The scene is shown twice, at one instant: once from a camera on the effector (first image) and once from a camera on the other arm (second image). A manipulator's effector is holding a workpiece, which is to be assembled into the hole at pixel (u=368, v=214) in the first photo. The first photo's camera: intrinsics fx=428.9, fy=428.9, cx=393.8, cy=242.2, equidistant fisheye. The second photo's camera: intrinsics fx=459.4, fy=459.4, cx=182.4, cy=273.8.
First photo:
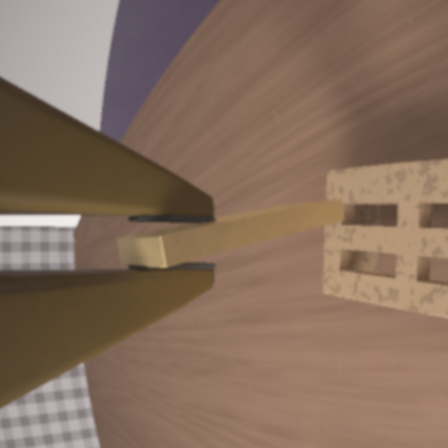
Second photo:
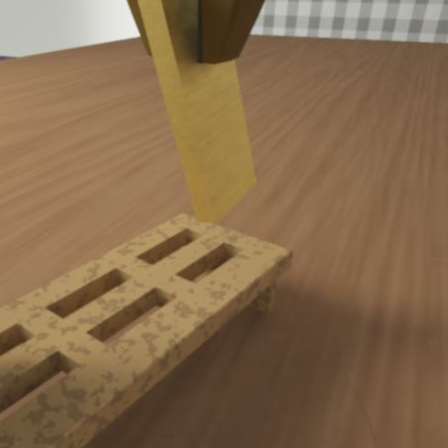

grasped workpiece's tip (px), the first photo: [313, 211]
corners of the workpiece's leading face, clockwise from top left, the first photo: [284, 204], [342, 198], [344, 219], [287, 223]
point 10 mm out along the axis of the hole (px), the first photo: [344, 212]
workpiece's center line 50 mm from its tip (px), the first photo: [169, 244]
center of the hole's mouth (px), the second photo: [211, 261]
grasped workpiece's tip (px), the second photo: [228, 202]
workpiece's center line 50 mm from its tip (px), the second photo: [185, 9]
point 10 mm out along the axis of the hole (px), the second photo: [212, 231]
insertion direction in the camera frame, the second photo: [0.00, 0.85, 0.53]
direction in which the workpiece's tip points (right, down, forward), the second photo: [0.25, 0.81, 0.53]
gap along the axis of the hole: 16 mm
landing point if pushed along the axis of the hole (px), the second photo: [225, 251]
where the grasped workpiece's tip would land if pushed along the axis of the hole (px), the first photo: [351, 214]
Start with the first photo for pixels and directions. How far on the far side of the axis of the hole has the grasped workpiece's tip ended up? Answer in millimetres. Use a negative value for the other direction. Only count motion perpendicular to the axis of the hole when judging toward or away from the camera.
7
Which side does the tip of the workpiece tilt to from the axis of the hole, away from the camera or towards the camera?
away
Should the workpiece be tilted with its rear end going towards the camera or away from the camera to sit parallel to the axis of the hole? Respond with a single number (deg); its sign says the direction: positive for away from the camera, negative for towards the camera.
11
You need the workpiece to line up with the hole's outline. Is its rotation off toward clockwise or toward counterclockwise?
It's off toward counterclockwise.
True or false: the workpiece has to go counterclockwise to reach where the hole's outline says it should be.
False.
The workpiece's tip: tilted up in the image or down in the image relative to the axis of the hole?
up
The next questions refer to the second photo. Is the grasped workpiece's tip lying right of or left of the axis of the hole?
right
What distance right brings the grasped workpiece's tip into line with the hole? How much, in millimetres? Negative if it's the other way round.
-4
